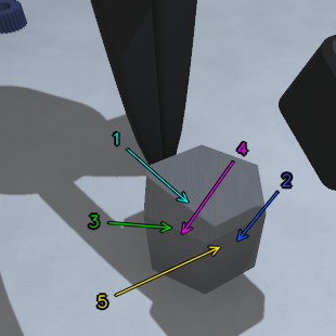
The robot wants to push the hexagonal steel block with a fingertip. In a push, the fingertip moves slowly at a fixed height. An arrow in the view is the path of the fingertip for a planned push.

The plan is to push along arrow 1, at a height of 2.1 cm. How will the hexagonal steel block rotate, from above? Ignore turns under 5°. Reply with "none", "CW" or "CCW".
none
